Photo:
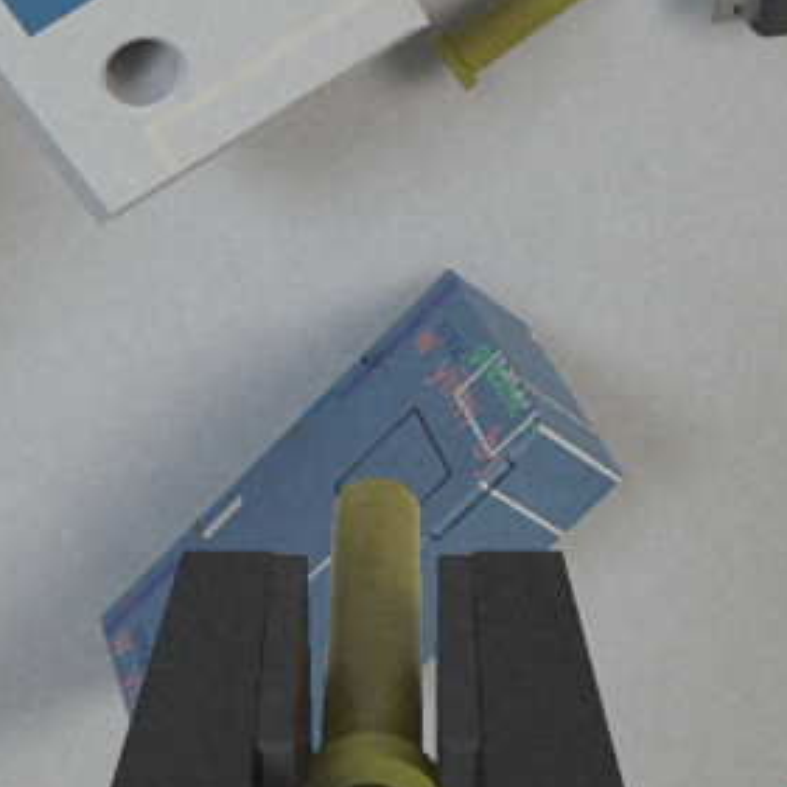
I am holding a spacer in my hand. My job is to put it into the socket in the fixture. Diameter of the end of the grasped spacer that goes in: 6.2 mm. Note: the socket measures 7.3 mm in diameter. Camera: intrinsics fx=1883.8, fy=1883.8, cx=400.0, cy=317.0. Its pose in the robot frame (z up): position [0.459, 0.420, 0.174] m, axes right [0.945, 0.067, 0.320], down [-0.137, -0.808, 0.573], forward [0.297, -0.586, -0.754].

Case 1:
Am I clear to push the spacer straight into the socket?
No. Tilt the spacer's rear end 15° right and 14° farther from the camera, pivoting on its leading end. Shift the spacer 2.1 mm left and 3.2 mm closer to the camera. Then push it straight in.

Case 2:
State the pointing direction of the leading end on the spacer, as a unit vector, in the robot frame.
[0.33, -0.13, -0.94]

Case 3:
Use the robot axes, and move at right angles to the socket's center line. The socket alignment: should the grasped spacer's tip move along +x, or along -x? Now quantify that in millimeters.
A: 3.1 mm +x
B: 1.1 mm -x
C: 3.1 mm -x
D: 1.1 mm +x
C

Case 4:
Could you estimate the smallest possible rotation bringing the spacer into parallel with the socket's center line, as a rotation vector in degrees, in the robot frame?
[8, 19, 0]
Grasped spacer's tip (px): x=376, y=514
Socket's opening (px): x=143, y=76
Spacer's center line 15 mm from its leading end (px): x=373, y=646
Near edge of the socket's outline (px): x=129, y=46
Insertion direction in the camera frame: [-0.32, -0.57, 0.75]
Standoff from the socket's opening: 62.0 mm
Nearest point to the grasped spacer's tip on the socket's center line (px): x=335, y=498
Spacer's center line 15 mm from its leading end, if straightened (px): x=447, y=664
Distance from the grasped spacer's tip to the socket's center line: 3.8 mm
